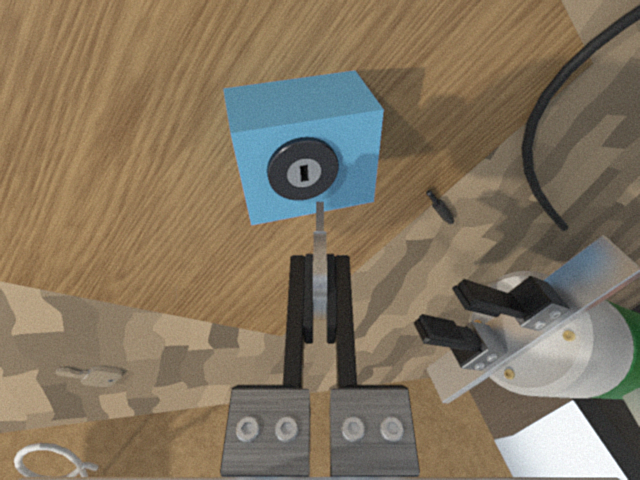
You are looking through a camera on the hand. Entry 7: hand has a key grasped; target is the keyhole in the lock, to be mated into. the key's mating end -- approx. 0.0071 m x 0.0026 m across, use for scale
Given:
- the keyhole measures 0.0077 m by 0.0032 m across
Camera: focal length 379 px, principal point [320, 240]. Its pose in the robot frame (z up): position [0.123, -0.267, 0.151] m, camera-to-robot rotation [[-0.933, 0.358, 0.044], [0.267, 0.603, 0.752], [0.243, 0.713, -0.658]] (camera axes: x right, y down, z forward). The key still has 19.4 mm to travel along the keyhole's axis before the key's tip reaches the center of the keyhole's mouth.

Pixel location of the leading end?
[320, 203]
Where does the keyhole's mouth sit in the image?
[304, 173]
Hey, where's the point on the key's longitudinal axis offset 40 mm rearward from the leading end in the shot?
[320, 307]
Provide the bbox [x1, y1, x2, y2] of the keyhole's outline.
[299, 164, 308, 182]
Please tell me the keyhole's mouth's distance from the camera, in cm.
14.6 cm
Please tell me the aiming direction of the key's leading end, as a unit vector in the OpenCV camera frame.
[0.00, -0.78, 0.62]
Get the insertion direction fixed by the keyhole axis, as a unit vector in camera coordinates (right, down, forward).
[-0.24, -0.71, 0.66]
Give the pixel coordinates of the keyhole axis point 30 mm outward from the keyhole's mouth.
[323, 227]
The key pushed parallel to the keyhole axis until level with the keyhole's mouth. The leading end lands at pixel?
[307, 170]
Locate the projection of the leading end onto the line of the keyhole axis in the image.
[316, 206]
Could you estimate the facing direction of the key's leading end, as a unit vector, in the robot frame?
[-0.25, -0.01, -0.97]
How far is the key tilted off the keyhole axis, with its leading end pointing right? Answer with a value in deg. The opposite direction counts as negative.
15
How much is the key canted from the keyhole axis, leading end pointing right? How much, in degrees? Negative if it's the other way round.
15
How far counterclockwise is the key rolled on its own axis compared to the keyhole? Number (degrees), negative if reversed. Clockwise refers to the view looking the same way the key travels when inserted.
-1
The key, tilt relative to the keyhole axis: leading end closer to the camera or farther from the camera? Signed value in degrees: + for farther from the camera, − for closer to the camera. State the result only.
-1
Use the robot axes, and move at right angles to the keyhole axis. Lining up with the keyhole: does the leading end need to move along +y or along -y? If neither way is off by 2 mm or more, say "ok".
ok
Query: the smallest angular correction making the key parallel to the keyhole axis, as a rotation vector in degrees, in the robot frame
[0, -15, 0]
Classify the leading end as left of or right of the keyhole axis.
right
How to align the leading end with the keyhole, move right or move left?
left
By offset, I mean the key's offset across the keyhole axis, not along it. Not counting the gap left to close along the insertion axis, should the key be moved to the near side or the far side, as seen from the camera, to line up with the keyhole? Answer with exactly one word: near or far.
far
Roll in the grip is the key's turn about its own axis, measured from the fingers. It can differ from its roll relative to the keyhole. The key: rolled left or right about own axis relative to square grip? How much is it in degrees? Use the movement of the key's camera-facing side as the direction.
0 deg
